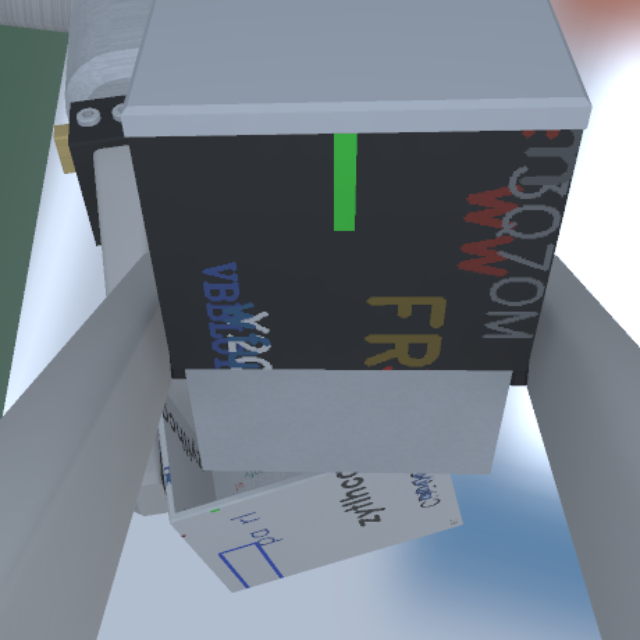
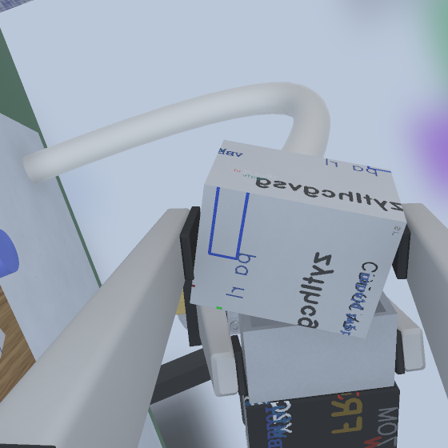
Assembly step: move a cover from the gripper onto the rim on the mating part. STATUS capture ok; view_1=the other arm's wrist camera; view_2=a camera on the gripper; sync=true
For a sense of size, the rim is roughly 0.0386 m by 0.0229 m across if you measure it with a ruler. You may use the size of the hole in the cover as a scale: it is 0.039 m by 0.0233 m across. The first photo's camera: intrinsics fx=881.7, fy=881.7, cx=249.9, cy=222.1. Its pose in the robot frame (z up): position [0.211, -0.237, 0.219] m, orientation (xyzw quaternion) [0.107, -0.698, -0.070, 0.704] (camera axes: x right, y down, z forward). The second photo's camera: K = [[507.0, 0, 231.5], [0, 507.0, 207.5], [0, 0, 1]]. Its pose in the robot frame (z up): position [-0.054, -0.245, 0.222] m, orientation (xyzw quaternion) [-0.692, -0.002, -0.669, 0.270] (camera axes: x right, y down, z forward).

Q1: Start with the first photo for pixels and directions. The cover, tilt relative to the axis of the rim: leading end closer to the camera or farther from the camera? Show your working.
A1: Leading end at (285, 406)
30 mm back along its center line: (326, 486)
If it were straight, that would be at (291, 508)
The difference has a component of 18.8 px farther from the camera
At about 5.08 px/mm, that's 18.8 / 5.08 = 3.7 mm
Its tail end leans asin(3.7 / 30) = 7° that way, so its leading end points closer to the camera
Answer: closer
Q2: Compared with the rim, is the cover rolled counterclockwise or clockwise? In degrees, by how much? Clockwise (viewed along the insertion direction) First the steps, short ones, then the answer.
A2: Across its leading end, its midline runs from (159, 445) to (413, 365)
Matched to the rim, that would run from (159, 419) to (419, 391)
So it's rolled about 13° clockwise
Answer: 13° clockwise
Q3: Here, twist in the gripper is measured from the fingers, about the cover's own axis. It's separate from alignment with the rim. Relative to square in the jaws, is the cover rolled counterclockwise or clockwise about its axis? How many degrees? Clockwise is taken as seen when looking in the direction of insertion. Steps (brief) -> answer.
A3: Across its leading end, its midline runs from (159, 445) to (413, 365)
Square in the fingers, that would run from (159, 439) to (415, 371)
So it's rolled about 3° clockwise
Answer: 3° clockwise
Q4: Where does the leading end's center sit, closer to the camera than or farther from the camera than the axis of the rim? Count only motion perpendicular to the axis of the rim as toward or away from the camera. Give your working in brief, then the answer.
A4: The first photo: leading end at (285, 406), rim at (342, 402)
The second photo: leading end at (279, 288), rim at (310, 297)
Let g be the gap along the axis, d the offset away from the first photo's camera, and s the offset to the right in the first photo
s ≈ -8.6 mm
In the first photo it looks 0.8 mm out along the axis: 0.59 g - 0.81 d - 0.04 s = 0.8
In the second photo it looks 2.3 mm out along the axis: 0.83 g - 0.54 d + 0.1 s = 2.3
Solving: g = 6.5 mm, d = 4.2 mm
Answer: farther
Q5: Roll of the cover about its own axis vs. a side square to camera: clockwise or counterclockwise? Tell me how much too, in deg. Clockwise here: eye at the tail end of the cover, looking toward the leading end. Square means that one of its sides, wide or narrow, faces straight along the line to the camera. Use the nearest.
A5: 12° counterclockwise
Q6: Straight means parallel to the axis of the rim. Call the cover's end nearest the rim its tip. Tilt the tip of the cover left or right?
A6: Right
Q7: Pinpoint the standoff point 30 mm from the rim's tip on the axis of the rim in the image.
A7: (341, 510)
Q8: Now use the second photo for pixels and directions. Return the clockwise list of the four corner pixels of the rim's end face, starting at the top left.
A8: (235, 283), (367, 267), (397, 313), (242, 332)
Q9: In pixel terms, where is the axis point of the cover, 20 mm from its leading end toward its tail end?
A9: (295, 221)
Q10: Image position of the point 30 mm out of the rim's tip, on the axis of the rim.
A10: (307, 192)
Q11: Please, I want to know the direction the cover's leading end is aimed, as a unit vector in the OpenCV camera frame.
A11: [-0.13, 0.86, 0.49]
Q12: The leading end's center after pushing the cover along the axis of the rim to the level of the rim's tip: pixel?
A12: (281, 309)
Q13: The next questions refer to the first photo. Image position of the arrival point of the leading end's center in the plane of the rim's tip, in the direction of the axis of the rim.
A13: (283, 379)
